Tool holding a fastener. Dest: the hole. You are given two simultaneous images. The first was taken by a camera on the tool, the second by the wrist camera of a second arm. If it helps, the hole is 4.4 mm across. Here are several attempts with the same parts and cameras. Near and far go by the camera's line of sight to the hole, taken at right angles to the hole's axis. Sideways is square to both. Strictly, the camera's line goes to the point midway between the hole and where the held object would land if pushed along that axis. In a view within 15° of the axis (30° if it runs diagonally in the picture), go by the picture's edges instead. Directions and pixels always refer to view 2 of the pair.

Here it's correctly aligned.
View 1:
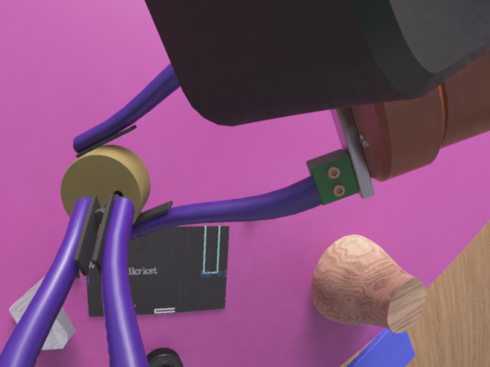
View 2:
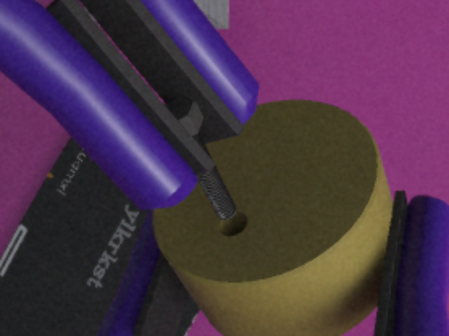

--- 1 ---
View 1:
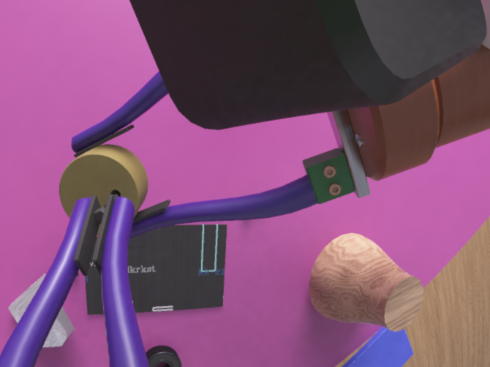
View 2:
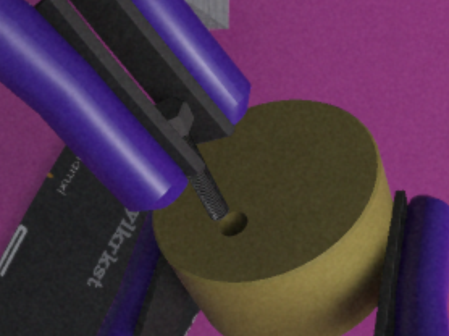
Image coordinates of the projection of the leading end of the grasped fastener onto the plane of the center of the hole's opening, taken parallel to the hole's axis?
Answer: [228, 230]

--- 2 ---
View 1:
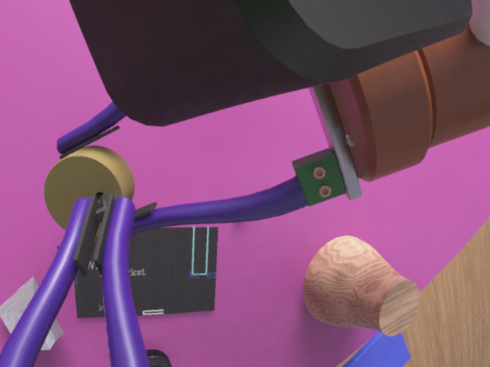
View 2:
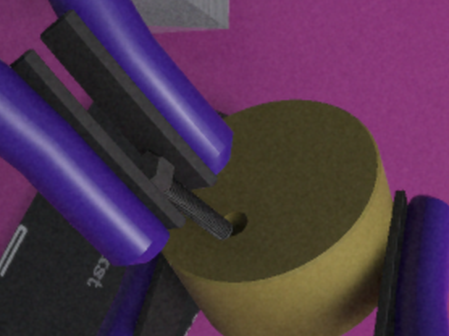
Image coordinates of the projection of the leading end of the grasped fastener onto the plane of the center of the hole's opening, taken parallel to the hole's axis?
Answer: [225, 233]
